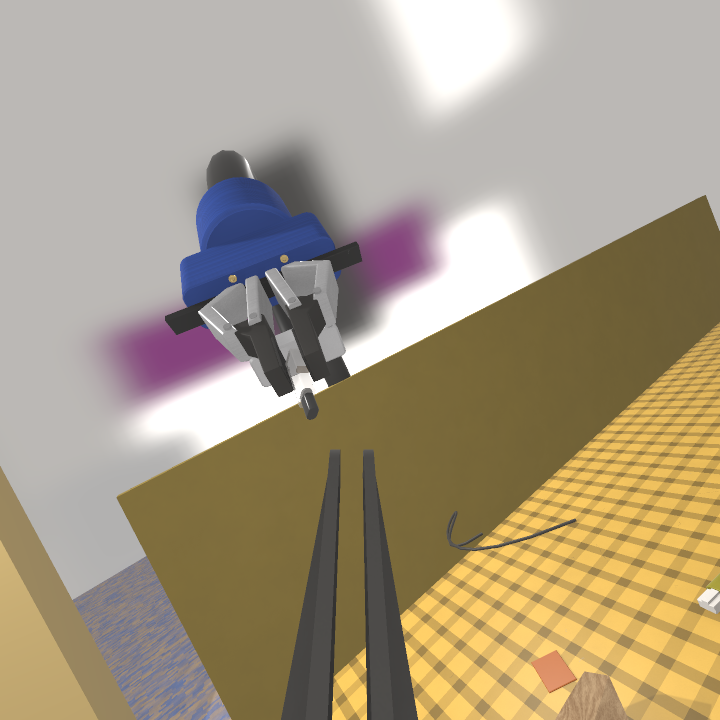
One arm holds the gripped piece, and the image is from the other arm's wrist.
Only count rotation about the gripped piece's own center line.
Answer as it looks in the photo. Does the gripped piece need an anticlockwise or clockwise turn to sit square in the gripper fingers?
Anticlockwise
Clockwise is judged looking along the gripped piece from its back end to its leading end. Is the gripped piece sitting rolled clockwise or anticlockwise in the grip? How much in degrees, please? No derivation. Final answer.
Anticlockwise, 31.0°
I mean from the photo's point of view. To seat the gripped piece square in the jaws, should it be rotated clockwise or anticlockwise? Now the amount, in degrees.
Anticlockwise, 31.0°
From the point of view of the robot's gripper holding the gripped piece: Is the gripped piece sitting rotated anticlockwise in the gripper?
Yes
